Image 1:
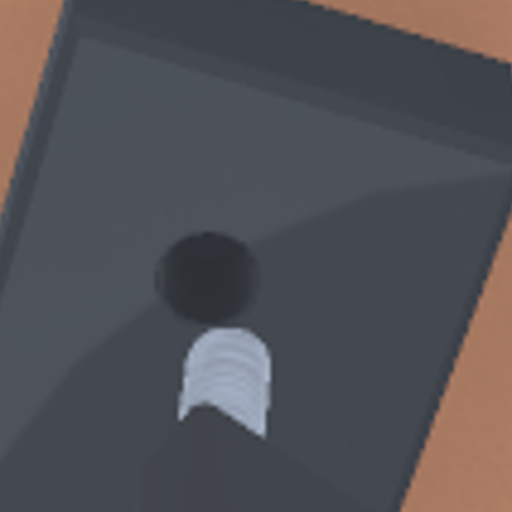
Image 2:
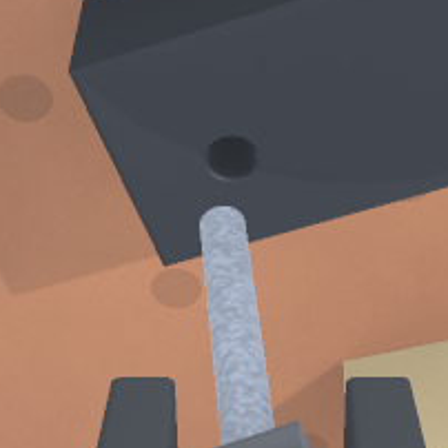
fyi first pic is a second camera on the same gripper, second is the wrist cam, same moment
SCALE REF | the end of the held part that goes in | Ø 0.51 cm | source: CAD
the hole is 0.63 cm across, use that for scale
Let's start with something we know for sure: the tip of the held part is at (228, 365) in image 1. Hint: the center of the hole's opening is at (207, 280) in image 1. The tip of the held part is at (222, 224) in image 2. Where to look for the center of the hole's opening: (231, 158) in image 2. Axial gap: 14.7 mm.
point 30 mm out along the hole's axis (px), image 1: (202, 467)
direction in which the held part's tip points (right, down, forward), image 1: [0.07, -0.51, 0.86]
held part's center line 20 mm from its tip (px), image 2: (236, 343)
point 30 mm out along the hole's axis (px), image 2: (228, 322)
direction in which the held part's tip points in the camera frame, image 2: [-0.08, -0.53, 0.84]
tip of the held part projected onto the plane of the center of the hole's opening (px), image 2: (224, 151)
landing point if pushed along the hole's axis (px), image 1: (229, 279)
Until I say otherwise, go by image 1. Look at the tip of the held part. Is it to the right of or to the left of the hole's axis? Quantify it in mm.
right, 1 mm
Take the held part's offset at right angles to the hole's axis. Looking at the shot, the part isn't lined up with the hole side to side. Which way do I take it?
Left
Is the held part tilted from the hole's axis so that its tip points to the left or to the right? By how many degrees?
right, 3°
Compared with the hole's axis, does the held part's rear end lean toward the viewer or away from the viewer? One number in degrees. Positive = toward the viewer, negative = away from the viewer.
-4
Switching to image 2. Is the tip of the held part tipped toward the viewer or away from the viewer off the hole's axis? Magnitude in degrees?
0°
